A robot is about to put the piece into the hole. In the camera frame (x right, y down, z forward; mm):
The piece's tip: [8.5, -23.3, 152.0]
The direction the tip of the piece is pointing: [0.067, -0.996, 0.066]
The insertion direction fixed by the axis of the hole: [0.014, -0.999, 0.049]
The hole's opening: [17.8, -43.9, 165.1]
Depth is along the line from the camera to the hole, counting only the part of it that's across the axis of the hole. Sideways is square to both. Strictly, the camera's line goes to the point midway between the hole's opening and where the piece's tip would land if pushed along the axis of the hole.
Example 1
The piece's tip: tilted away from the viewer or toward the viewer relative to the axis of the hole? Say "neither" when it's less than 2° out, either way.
neither
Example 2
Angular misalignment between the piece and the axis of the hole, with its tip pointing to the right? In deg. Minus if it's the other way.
3
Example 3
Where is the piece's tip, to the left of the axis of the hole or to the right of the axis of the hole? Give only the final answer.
Left
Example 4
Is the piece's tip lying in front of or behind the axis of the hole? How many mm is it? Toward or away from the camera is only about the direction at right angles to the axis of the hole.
In front, 12.8 mm
